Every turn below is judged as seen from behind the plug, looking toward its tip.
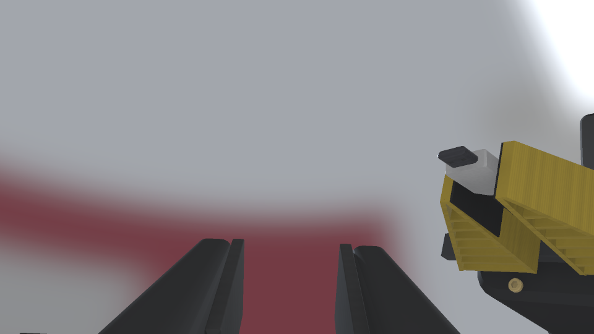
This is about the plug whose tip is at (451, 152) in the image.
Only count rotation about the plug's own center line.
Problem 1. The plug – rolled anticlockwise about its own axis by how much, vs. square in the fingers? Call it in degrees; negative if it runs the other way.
-6
